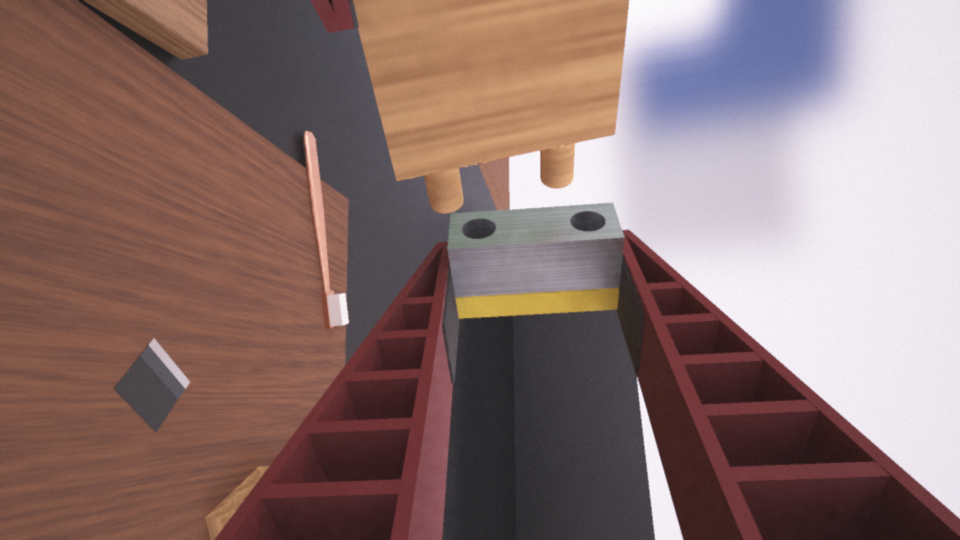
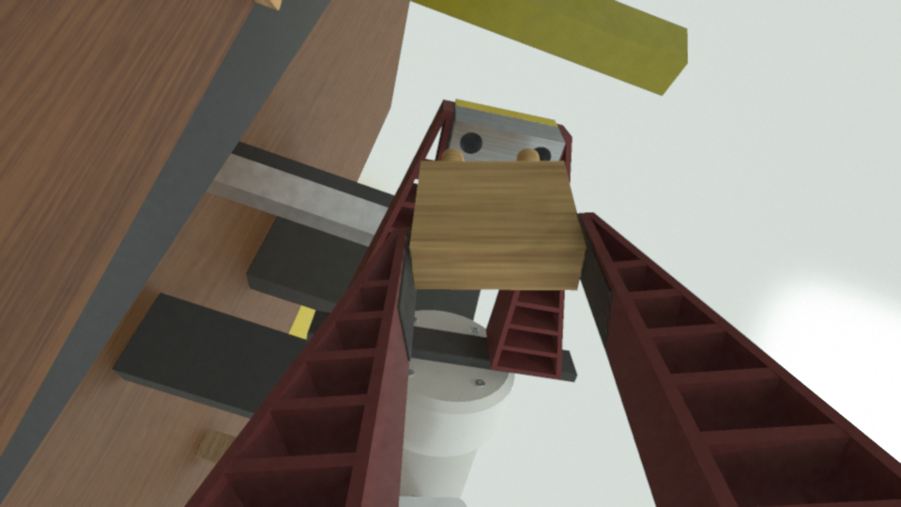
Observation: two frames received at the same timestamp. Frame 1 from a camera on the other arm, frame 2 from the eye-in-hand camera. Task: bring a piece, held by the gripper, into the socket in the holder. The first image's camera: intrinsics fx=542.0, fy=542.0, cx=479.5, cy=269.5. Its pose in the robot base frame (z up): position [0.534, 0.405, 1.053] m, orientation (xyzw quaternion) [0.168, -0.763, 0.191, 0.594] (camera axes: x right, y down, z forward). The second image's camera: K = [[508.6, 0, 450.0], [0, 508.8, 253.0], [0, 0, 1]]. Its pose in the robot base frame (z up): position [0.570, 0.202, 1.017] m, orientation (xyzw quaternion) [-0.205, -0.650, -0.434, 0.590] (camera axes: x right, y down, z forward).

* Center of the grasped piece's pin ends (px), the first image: (502, 191)
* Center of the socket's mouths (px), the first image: (533, 224)
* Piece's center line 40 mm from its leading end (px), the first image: (489, 18)
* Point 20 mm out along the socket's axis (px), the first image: (530, 151)
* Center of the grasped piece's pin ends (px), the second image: (489, 157)
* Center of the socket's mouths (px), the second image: (505, 150)
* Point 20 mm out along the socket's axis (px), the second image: (510, 174)
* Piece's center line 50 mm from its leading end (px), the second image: (495, 251)
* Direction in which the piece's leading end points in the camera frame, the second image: [0.03, -0.67, 0.74]
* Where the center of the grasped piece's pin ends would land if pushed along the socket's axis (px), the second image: (488, 145)
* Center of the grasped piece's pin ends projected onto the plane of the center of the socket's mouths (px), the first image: (505, 225)

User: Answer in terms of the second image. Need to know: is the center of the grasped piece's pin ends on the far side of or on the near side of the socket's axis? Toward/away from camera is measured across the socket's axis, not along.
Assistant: Near side

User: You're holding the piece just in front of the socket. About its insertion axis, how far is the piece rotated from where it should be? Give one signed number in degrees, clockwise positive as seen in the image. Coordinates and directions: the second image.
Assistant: -13°

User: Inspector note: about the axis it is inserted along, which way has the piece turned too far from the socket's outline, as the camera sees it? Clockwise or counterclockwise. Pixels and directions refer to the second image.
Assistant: counterclockwise

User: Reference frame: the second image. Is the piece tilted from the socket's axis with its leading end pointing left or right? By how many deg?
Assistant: Right, 3 degrees

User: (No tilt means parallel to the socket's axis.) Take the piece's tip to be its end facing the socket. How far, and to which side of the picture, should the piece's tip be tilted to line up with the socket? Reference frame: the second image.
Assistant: 3° to the left

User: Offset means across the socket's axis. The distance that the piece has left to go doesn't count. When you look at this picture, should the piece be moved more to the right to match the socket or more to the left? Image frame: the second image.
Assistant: right

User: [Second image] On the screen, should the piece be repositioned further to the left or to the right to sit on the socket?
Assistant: It should be repositioned further to the right.

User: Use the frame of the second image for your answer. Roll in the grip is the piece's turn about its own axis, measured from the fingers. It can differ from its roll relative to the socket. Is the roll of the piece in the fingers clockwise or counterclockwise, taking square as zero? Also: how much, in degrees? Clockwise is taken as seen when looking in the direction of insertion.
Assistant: Clockwise, 5 degrees

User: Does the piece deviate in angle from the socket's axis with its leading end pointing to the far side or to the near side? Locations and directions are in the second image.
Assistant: Near side
